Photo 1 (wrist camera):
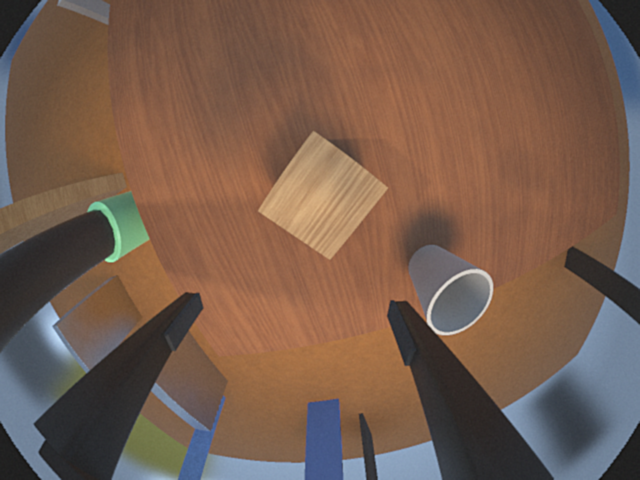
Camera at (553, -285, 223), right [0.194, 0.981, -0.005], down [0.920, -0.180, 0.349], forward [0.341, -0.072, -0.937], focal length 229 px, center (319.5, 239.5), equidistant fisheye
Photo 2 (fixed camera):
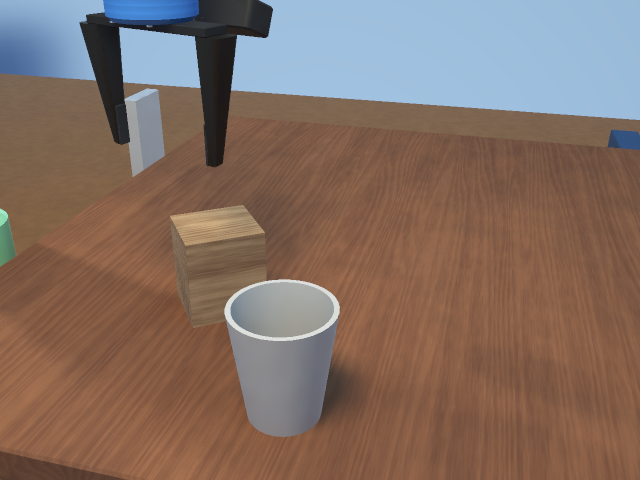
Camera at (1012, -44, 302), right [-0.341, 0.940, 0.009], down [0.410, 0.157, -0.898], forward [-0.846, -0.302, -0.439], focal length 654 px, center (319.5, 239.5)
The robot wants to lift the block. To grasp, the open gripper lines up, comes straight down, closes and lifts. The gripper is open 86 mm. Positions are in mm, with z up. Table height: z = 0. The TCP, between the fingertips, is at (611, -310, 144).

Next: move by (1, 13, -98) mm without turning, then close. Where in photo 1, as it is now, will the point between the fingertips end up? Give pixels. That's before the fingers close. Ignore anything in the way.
(320, 231)

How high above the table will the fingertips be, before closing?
45 mm

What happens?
It slips out as the fingers close.
